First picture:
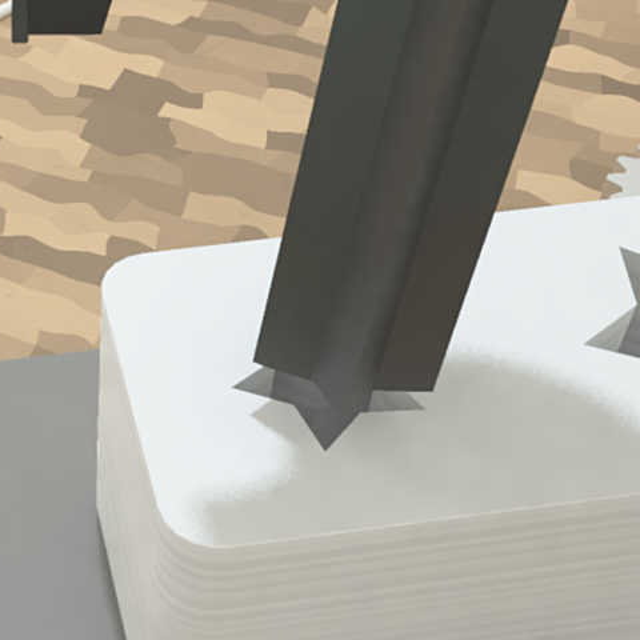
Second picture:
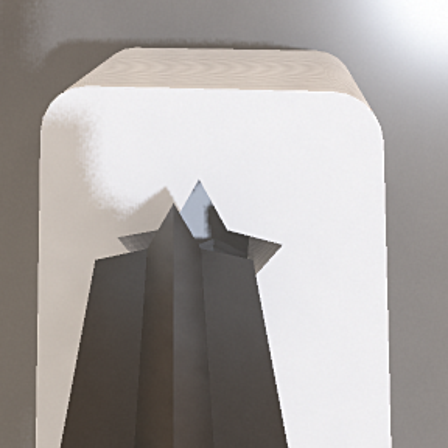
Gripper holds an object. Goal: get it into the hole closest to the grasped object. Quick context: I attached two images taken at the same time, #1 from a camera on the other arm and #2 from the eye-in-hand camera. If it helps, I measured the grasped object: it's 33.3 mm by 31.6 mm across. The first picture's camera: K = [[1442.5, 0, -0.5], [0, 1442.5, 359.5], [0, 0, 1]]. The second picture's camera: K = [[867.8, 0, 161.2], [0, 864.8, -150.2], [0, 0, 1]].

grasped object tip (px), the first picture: (340, 363)
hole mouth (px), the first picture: (328, 375)
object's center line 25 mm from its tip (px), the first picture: (371, 255)
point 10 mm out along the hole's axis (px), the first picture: (335, 340)
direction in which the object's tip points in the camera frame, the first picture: [-0.07, 0.77, 0.64]
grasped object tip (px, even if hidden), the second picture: (174, 282)
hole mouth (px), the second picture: (199, 269)
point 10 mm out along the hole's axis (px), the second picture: (195, 286)
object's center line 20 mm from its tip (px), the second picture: (174, 336)
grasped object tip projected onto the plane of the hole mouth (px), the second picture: (178, 267)
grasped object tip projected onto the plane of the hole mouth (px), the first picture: (334, 393)

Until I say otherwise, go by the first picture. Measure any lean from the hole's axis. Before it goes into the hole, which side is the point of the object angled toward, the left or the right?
It's angled toward the left.

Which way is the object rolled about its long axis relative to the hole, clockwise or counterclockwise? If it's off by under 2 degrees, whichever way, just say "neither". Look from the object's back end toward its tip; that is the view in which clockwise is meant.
neither

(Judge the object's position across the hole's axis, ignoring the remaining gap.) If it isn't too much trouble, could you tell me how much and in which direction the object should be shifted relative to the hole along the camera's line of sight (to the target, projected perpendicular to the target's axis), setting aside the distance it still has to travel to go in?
4.3 mm away from the camera

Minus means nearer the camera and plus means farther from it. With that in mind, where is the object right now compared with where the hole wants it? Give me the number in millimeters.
-4.3 mm

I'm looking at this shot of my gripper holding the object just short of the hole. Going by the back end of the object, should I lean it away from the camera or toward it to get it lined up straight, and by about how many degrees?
Toward the camera, 9°

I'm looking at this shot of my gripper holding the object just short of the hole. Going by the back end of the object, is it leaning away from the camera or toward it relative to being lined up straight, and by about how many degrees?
Away from the camera, 9°

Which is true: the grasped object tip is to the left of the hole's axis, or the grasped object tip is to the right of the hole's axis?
right

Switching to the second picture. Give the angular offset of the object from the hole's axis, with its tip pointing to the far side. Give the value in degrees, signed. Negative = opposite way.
-5
